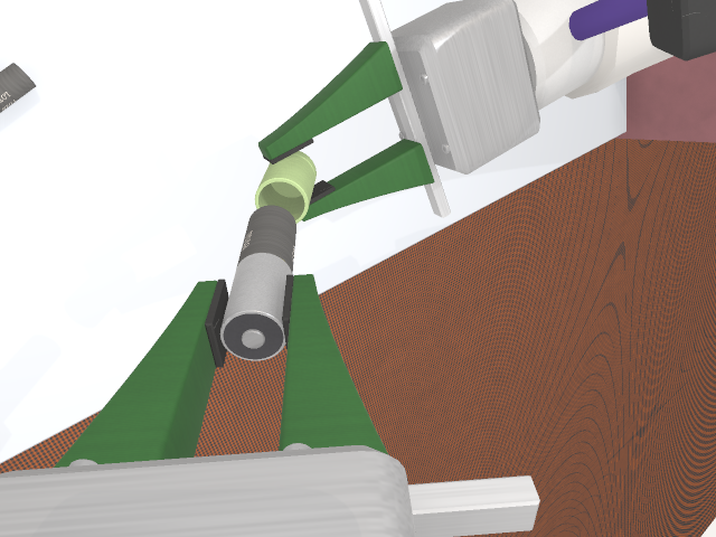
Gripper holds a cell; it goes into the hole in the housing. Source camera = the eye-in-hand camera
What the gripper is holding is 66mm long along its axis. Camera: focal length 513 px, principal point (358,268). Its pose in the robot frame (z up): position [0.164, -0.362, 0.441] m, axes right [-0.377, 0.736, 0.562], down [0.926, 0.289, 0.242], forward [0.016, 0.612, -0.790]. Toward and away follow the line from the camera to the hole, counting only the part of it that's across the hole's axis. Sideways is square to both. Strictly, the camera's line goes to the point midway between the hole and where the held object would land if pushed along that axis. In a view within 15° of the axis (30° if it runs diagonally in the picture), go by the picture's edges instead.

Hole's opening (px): (281,203)
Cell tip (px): (272,226)
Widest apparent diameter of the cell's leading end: 48 px
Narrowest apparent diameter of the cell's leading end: 42 px
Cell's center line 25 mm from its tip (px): (266,260)
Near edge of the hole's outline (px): (288,183)
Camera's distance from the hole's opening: 22.2 cm
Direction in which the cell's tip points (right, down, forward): [-0.06, -0.54, 0.84]
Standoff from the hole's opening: 23.9 mm
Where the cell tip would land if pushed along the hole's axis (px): (282,199)
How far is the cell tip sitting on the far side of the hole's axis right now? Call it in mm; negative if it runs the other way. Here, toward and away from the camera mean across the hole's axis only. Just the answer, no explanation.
-2.0
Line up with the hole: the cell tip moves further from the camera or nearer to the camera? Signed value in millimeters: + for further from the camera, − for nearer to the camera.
2.0
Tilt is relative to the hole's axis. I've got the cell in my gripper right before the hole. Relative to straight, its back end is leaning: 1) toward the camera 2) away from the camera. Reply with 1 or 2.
1
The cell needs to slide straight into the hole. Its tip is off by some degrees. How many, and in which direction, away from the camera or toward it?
2 degrees, away from the camera.
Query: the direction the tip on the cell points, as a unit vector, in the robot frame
[-0.47, 0.31, -0.83]
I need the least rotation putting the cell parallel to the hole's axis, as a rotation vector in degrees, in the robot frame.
[4, 3, -1]
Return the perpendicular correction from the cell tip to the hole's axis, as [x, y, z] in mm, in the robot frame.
[1.7, 0.7, -0.8]
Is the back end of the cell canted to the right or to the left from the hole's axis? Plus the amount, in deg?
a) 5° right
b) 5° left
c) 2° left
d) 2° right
a
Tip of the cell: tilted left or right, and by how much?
Left by 5°
